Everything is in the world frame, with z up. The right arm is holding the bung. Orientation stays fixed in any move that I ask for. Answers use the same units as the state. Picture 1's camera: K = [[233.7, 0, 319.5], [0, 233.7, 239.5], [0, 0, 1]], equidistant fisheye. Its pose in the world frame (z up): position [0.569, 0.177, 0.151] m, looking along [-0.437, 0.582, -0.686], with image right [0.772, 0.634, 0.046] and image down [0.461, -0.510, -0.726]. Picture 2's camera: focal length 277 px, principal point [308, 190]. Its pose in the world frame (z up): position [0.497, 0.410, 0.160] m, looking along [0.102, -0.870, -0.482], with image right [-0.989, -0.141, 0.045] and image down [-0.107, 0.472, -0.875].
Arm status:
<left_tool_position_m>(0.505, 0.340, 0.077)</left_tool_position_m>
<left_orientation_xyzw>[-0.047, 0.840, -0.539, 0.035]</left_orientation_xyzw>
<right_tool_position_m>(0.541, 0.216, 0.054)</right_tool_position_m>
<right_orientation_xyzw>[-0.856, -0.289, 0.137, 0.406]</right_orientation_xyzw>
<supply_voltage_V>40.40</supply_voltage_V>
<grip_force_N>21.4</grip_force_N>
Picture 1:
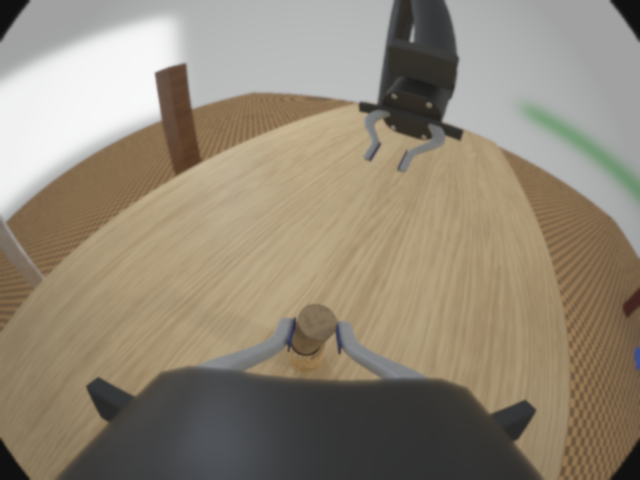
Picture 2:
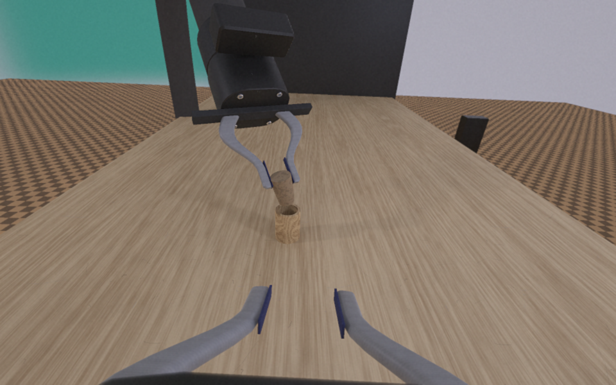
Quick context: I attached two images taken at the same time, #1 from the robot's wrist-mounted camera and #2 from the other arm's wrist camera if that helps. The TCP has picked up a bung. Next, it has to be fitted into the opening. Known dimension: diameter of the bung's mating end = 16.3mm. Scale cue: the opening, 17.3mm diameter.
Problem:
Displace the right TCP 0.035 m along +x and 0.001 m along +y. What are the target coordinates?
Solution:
(0.576, 0.217, 0.054)
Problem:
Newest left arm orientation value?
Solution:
[-0.047, 0.840, -0.539, 0.035]
